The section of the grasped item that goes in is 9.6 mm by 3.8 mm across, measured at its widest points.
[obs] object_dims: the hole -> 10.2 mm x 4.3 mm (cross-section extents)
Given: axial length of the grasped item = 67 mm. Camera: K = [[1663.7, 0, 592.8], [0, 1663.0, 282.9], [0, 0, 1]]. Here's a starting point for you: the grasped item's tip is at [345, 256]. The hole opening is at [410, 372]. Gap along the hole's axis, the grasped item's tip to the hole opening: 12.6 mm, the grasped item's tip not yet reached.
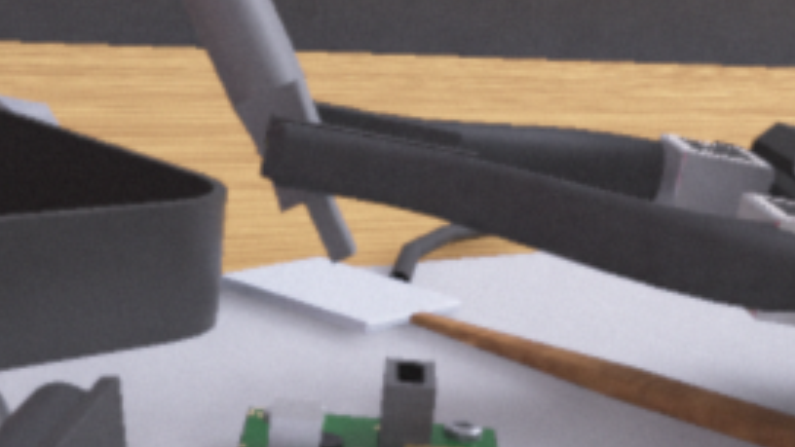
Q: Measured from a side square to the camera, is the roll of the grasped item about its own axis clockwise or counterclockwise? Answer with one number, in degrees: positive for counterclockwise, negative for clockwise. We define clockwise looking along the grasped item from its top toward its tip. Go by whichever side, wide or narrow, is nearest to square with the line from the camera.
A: -6
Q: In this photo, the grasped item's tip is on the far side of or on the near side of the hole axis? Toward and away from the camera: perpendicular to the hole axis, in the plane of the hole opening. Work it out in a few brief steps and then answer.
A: Tip at [345, 256], hole at [410, 372]
Gap along the axis ≈ 12.6 mm
Pushed straight in, it lands at [337, 334]
Its miss has a component of 30.6 px to the far side
Scale that way ≈ 1.93 px/mm
Offset = 30.6 / 1.93 = 15.9 mm
=> far side
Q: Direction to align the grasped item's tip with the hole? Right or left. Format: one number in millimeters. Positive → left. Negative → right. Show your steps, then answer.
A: Tip at [345, 256], hole at [410, 372]
Gap along the axis ≈ 12.6 mm
Pushed straight in, it lands at [337, 334]
Its miss has a component of 76.5 px left
Scale that way ≈ 6.67 px/mm
Offset = 76.5 / 6.67 = 11.5 mm
=> -11.5
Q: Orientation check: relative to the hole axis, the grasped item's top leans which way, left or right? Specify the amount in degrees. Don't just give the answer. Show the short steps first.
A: Tip at [345, 256]
30 mm back along its center line: [261, 76]
If it were straight, that would be at [364, 62]
The difference has a component of 102.2 px left
At about 6.77 px/mm, that's 102.2 / 6.77 = 15.1 mm
Its top leans asin(15.1 / 30) = 30° that way, so its tip points right
=> left, 30°
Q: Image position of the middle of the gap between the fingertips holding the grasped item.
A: [262, 134]
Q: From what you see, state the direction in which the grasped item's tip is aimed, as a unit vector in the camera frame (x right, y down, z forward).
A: [0.39, 0.90, 0.17]
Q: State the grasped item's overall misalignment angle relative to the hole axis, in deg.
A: 31°
